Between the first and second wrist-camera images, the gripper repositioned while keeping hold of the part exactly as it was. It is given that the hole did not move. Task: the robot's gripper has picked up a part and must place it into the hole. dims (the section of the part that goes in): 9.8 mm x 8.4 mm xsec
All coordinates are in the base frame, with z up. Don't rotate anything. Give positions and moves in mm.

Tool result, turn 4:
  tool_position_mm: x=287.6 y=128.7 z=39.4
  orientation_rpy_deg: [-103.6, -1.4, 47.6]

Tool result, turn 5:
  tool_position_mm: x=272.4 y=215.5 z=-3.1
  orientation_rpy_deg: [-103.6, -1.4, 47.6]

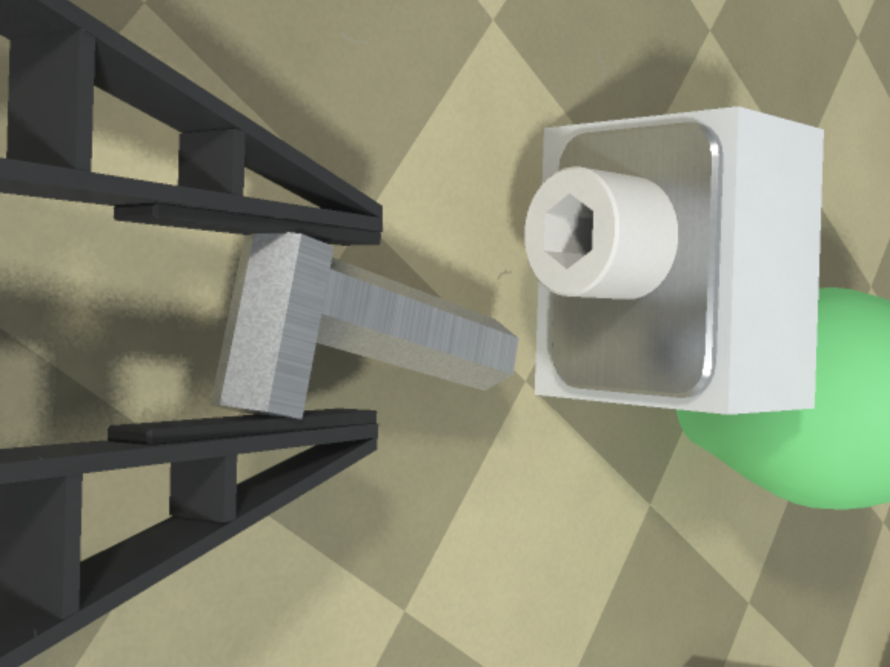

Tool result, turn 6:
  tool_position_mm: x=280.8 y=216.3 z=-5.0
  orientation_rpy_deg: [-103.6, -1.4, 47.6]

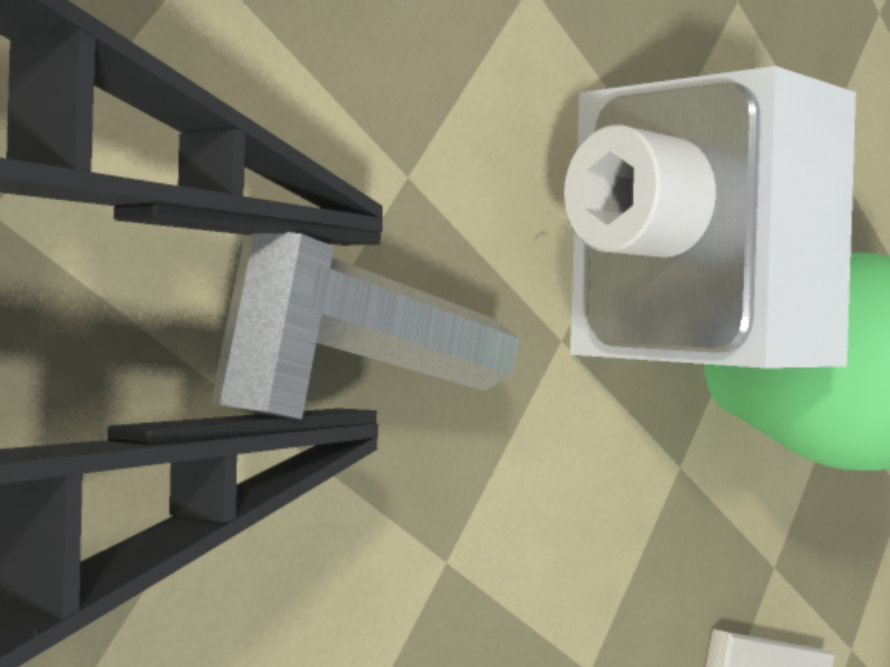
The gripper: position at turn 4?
x=287.6 y=128.7 z=39.4

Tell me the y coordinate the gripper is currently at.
216.3

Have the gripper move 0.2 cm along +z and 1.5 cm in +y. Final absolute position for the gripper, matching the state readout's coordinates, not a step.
x=280.8 y=231.3 z=-3.0
